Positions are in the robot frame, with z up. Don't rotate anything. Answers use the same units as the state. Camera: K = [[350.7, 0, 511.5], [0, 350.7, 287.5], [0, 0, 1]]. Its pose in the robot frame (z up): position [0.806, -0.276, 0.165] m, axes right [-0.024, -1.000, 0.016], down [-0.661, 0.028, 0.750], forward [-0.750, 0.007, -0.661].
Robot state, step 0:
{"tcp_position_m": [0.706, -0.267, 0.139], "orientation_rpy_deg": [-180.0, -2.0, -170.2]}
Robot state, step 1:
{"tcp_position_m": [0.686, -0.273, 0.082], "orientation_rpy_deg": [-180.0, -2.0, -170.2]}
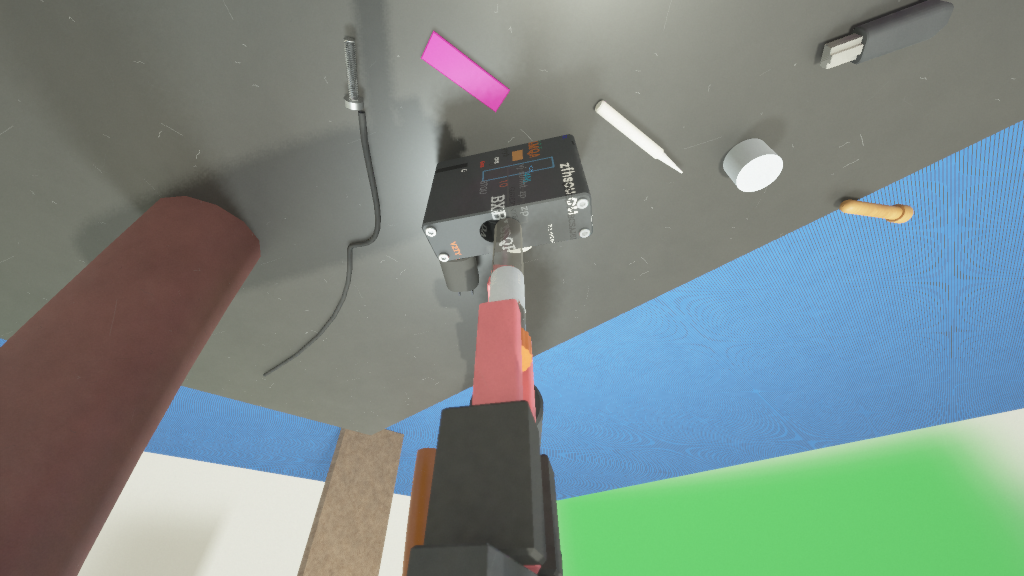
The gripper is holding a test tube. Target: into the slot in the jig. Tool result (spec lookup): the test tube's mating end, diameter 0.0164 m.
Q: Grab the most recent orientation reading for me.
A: [-180.0, -2.0, -170.2]
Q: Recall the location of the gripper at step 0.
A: [0.706, -0.267, 0.139]
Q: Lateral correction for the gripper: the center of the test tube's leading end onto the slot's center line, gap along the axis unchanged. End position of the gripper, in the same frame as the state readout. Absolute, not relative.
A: [0.684, -0.264, 0.082]
